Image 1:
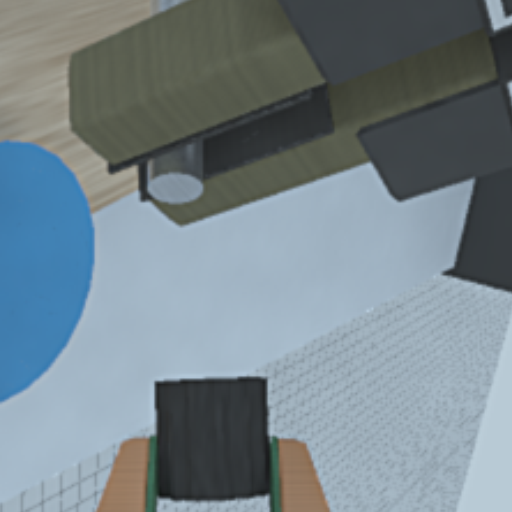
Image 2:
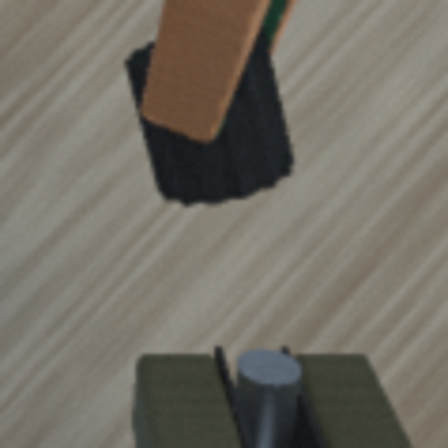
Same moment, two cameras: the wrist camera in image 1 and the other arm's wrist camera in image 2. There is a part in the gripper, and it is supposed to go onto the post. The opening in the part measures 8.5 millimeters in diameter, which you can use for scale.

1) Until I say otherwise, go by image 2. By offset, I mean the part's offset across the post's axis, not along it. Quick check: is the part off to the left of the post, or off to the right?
It's off to the left.

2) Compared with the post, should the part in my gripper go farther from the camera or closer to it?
It should go farther from the camera.

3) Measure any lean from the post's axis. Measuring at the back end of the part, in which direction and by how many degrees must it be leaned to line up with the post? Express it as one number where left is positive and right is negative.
-17.6°

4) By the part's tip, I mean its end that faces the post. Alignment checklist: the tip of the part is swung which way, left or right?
right

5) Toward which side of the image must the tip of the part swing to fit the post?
Left
